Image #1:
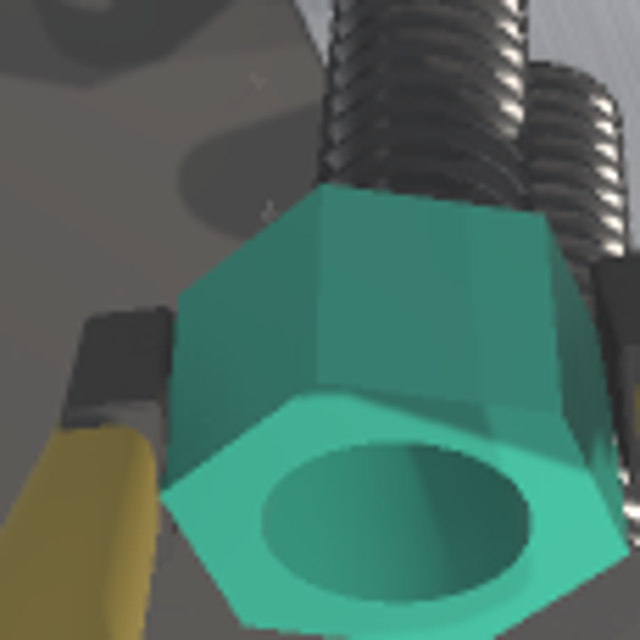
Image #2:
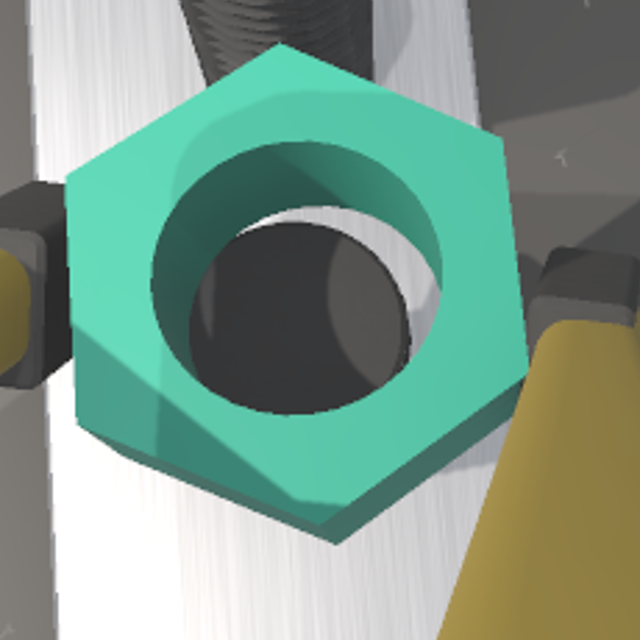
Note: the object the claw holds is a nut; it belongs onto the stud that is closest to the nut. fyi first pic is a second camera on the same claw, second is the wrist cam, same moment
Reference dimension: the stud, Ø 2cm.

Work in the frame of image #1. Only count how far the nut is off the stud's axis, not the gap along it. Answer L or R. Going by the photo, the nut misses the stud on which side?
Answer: L
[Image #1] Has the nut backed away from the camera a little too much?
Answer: Yes
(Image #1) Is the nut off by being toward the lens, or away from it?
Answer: Away from the lens, 0.7 mm.
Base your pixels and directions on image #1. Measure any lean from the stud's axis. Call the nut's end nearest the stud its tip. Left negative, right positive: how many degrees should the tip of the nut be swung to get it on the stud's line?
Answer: 3°
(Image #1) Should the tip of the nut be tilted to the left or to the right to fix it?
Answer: The tip should be tilted to the right.
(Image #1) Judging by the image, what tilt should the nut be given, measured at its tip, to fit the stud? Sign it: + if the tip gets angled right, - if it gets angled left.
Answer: 3°
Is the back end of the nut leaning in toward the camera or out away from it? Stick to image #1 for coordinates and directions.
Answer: away
